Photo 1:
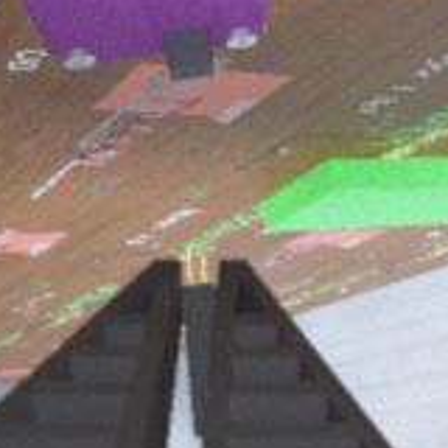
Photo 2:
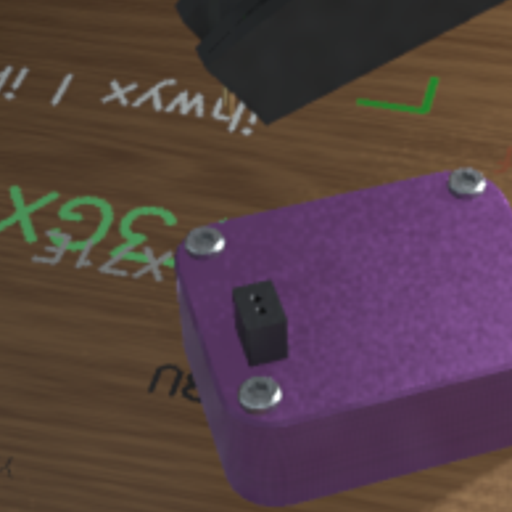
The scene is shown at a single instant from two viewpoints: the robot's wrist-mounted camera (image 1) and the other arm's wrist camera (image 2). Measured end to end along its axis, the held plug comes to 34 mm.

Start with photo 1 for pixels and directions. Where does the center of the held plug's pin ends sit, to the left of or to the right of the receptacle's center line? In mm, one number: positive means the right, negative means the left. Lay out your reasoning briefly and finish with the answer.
Leading end at [194, 248], receptacle at [192, 73]
Gap along the axis ≈ 34.1 mm
Pushed straight in, it lands at [172, 78]
Its miss has a component of 19.9 px to the left
Scale that way ≈ 5.15 px/mm
Offset = 19.9 / 5.15 = 3.9 mm
=> -3.9
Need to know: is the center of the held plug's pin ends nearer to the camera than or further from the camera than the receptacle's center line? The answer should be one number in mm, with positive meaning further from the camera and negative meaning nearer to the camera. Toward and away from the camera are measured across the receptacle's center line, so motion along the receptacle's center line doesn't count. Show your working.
Photo 1: leading end at [194, 248], receptacle at [192, 73]
Photo 2: leading end at [227, 109], receptacle at [259, 304]
Let g be the gap along the axis, d the offset away from photo 1's camera, and s the offset to the right in photo 1
s ≈ -3.9 mm
In photo 1 it looks 32.3 mm out along the axis: 0.93 g + 0.36 d = 32.3
In photo 2 it looks -2.4 mm across the axis (right is positive): -0.98 d + 0.2 s = -2.4
Solving: g = 34.1 mm, d = 1.7 mm
=> +1.7
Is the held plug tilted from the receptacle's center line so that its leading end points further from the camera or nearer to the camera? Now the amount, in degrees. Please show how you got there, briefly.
If it were straight, the held plug would be seen about 79° from end-on
It's seen about 75° from end-on
Its tail end leans 79 - 75 = 4° nearer to the camera, so its leading end points further from the camera
=> 4° further
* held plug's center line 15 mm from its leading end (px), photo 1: [201, 327]
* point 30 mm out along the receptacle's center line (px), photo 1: [212, 222]
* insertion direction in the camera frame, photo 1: [-0.14, -0.96, 0.24]
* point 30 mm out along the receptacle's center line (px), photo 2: [248, 149]
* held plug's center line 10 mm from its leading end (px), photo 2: [227, 47]
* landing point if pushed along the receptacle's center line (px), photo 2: [241, 288]
